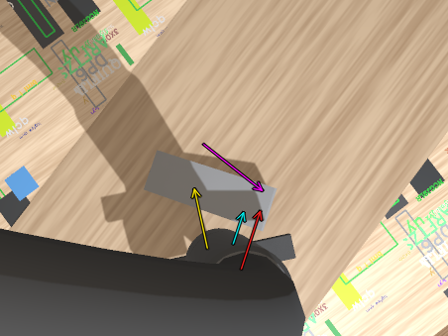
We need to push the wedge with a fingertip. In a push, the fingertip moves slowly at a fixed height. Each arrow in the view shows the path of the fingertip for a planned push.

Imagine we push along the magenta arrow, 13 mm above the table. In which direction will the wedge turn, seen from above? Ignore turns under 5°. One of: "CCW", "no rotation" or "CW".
CW
